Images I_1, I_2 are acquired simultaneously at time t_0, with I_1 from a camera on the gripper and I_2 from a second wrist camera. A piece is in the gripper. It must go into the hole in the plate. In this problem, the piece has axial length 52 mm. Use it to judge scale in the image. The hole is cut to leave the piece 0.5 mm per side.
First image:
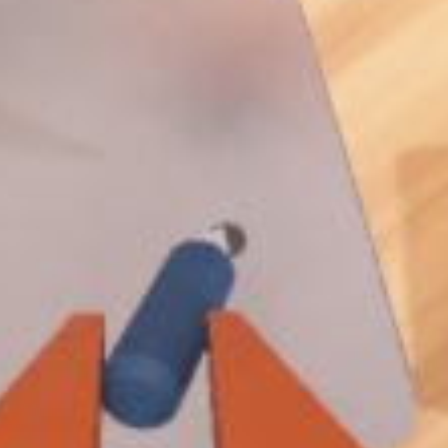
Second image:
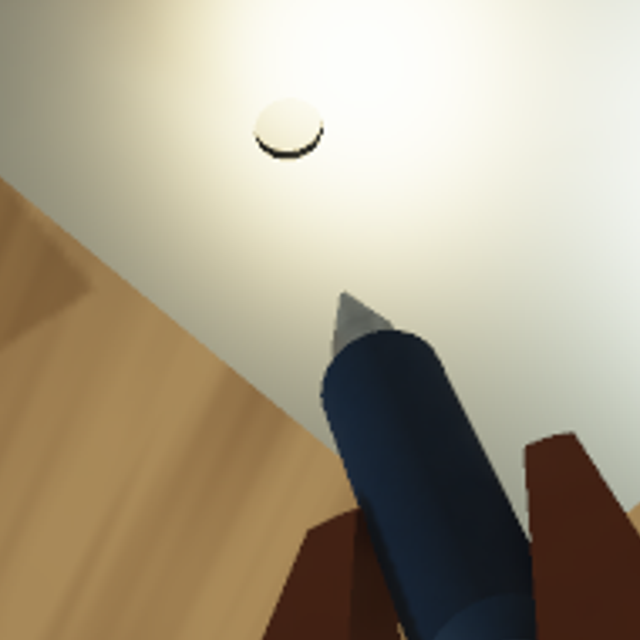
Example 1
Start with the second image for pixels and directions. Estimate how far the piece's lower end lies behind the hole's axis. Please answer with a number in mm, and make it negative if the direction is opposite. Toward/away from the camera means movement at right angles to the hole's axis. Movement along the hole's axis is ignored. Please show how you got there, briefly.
The second image: tip at (344, 296), hole at (289, 129)
The first image: tip at (221, 230), hole at (226, 241)
Let g be the gap along the axis, d the offset away from the second image's camera, and s the offset to the right in the second image
s ≈ 2.8 mm
In the second image it looks 15.9 mm out along the axis: 0.46 g + 0.89 d - 0.02 s = 15.9
In the first image it looks -1.5 mm out along the axis: 0.4 g - 0.9 d - 0.16 s = -1.5
Solving: g = 17.4 mm, d = 8.9 mm
Answer: 8.9

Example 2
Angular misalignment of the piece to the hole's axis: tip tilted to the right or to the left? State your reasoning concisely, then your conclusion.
Tip at (344, 296)
30 mm back along its center line: (423, 483)
If it were straight, that would be at (379, 508)
The difference has a component of 47.4 px to the right
At about 13.09 px/mm, that's 47.4 / 13.09 = 3.6 mm
Its back end leans asin(3.6 / 30) = 7° that way, so its tip points to the left
Answer: left

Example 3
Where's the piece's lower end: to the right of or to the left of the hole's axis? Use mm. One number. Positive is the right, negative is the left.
2.8

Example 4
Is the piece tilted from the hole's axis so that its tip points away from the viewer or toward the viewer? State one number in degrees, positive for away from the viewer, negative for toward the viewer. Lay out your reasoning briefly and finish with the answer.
Tip at (344, 296)
30 mm back along its center line: (423, 483)
If it were straight, that would be at (379, 508)
The difference has a component of 13.9 px toward the viewer
At about 10.72 px/mm, that's 13.9 / 10.72 = 1.3 mm
Its back end leans asin(1.3 / 30) = 2° that way, so its tip points away from the viewer
Answer: 2
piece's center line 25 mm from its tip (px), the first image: (185, 300)
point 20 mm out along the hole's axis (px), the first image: (218, 292)
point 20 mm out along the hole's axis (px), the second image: (303, 231)
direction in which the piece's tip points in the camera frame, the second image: [-0.25, -0.27, 0.93]
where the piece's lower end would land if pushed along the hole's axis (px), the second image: (328, 203)
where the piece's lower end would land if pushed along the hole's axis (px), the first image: (228, 190)
